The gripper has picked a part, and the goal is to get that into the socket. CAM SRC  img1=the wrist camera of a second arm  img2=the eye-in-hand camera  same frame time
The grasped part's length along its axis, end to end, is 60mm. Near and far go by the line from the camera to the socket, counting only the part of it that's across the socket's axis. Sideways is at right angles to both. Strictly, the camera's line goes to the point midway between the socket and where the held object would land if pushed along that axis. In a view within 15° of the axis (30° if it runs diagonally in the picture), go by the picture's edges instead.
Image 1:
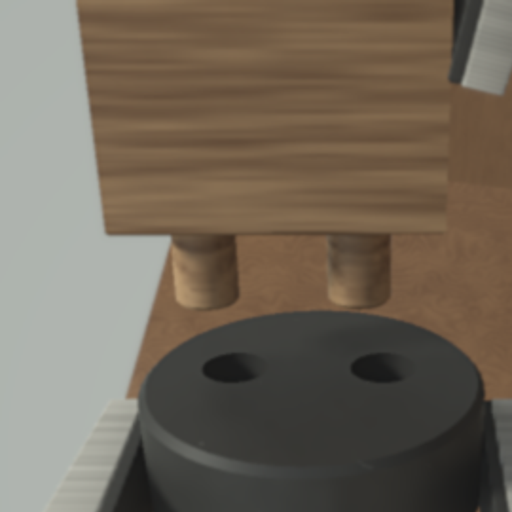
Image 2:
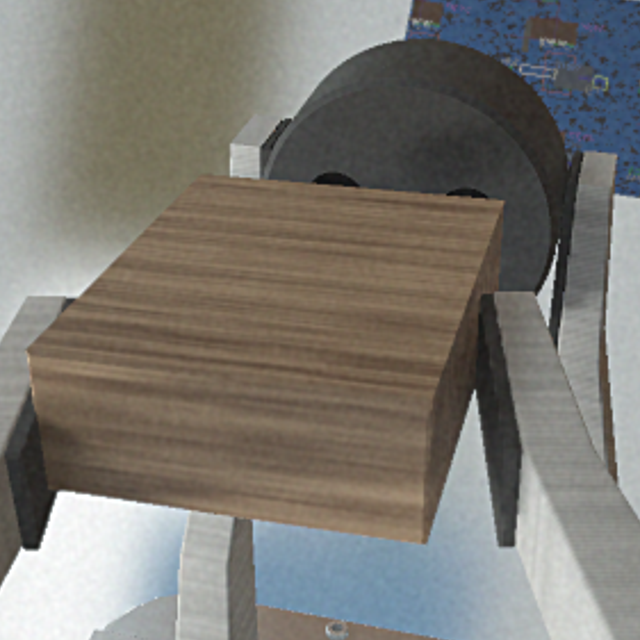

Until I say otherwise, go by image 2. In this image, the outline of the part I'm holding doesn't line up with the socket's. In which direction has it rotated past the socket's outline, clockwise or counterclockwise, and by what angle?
Counterclockwise, 2°.
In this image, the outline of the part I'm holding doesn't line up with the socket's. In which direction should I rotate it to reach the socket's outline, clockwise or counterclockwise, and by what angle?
Clockwise, 2°.
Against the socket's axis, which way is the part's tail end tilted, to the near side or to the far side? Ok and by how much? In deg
4° to the near side
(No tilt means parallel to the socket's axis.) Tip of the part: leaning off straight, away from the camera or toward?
Away
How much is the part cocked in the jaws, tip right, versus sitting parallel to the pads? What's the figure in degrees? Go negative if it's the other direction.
13
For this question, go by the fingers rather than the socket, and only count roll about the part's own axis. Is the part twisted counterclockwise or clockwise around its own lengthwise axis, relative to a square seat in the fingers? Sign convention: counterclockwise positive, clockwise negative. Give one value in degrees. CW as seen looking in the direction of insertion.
-1
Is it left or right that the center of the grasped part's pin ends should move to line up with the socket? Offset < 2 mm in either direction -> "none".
Right
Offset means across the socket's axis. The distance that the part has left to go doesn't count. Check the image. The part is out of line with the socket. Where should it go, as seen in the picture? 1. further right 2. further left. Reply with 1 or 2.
1
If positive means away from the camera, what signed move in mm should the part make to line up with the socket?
+1.1 mm
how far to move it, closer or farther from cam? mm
farther, 1.1 mm
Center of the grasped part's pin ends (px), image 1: (284, 301)
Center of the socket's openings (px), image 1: (309, 367)
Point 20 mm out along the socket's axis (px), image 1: (302, 213)
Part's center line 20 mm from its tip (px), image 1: (276, 134)
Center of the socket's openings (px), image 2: (400, 207)
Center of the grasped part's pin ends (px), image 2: (367, 214)
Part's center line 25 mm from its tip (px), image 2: (320, 292)
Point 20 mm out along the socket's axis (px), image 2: (368, 275)
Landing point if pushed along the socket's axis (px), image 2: (380, 189)
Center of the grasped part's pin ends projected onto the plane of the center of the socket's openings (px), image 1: (287, 359)
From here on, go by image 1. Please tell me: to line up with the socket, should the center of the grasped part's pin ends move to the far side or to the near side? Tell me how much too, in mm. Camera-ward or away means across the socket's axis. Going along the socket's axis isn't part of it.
2.6 mm to the near side
